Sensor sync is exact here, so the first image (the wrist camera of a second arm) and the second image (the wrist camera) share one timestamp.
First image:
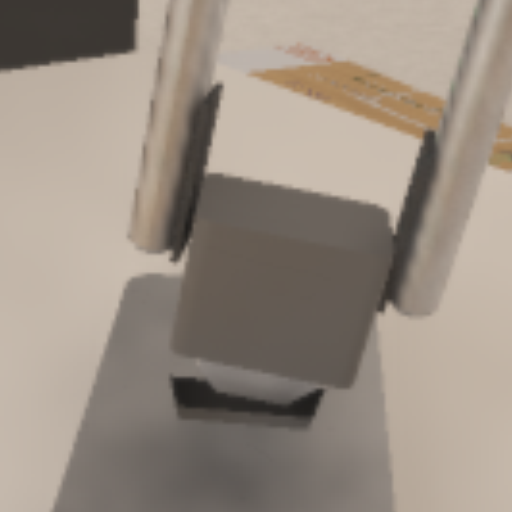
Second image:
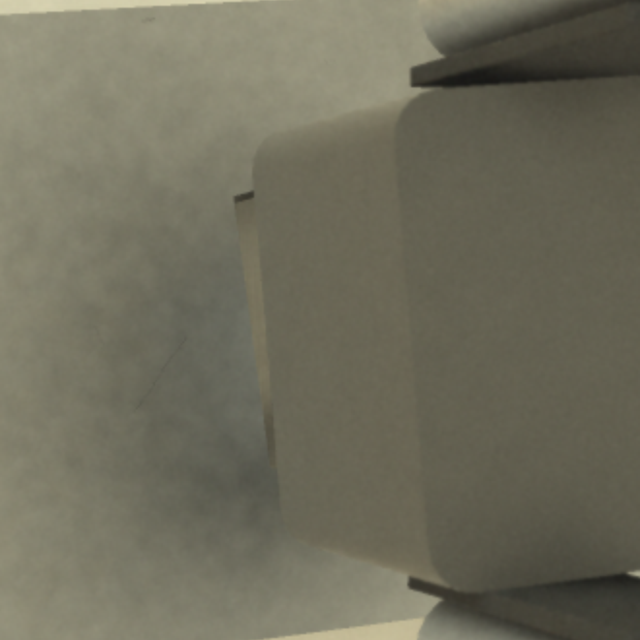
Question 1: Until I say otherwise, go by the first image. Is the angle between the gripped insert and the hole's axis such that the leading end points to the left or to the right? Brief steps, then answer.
Leading end at (251, 387)
30 mm back along its center line: (283, 261)
If it were straight, that would be at (263, 258)
The difference has a component of 20.3 px to the right
At about 4.97 px/mm, that's 20.3 / 4.97 = 4.1 mm
Its back end leans asin(4.1 / 30) = 8° that way, so its leading end points to the left
Answer: Left
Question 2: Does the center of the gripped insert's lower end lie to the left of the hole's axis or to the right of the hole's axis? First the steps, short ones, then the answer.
Leading end at (251, 387), hole at (245, 402)
Gap along the axis ≈ 3.8 mm
Pushed straight in, it lands at (249, 403)
Its miss has a component of 4.8 px to the right
Scale that way ≈ 4.62 px/mm
Offset = 4.8 / 4.62 = 1.0 mm
Answer: Right
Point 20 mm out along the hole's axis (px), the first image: (252, 319)
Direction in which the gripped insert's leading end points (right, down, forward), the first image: [-0.15, 0.82, 0.55]
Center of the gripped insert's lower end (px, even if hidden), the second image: (355, 327)
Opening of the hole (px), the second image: (338, 322)
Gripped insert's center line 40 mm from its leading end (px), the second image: (572, 329)
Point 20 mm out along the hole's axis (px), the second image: (426, 292)
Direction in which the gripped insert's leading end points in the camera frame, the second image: [-0.22, 0.00, 0.97]
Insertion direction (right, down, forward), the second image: [-0.21, 0.14, 0.97]
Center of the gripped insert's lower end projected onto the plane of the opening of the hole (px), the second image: (339, 332)
